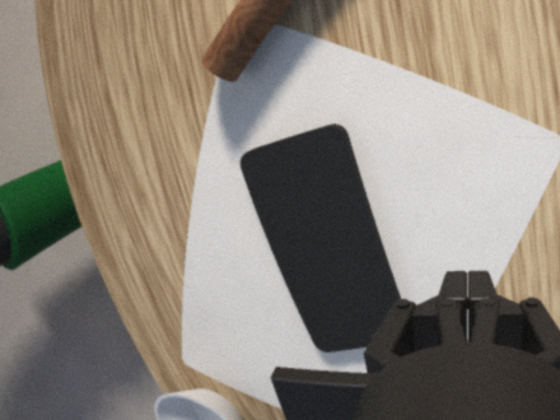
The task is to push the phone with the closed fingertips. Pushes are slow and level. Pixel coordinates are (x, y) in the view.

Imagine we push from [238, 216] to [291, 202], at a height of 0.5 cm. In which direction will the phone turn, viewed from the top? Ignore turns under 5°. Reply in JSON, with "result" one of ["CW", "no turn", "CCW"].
{"result": "CW"}

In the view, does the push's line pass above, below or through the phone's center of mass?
Above it

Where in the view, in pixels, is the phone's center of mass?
[326, 250]
